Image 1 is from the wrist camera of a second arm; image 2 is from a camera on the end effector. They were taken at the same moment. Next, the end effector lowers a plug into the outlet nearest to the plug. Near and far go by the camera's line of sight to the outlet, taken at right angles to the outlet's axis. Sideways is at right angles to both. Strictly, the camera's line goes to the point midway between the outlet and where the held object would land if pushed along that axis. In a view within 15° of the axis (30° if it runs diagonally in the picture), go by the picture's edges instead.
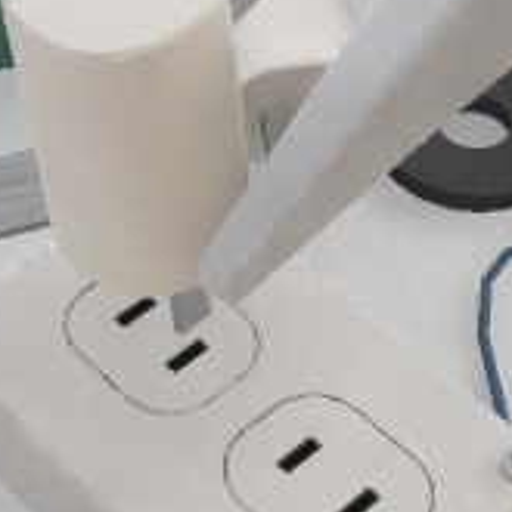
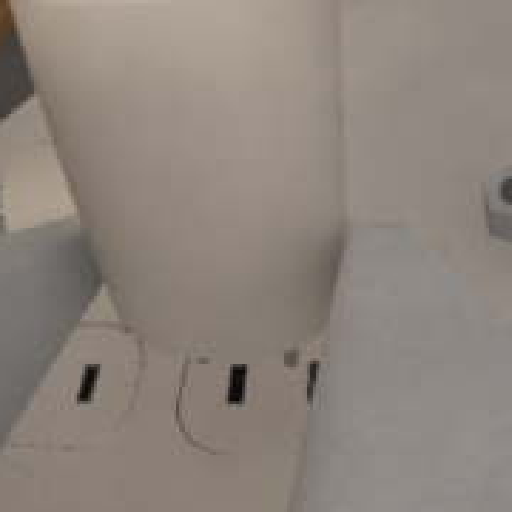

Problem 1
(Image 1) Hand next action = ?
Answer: Tilt the plug's top 4° right and 5° towards the camera, pivoting on its tip. Shift the plug 1.3 mm left and 1.5 mm away from the camera. Then push it straight in.

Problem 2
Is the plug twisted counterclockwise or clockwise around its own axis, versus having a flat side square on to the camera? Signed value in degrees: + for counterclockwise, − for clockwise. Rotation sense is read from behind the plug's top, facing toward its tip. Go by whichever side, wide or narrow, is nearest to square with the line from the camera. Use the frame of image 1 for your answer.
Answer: 34
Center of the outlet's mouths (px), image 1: [161, 333]
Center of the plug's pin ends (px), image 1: [167, 304]
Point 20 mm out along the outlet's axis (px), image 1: [155, 254]
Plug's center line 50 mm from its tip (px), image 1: [125, 60]
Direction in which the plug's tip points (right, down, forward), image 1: [0.08, 0.73, 0.67]
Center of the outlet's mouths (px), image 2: [276, 382]
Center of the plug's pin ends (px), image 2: [249, 349]
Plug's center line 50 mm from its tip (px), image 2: [188, 49]
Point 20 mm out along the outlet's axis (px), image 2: [244, 302]
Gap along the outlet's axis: 9.3 mm
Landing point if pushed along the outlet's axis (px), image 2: [264, 383]
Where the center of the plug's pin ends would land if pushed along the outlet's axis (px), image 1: [169, 339]
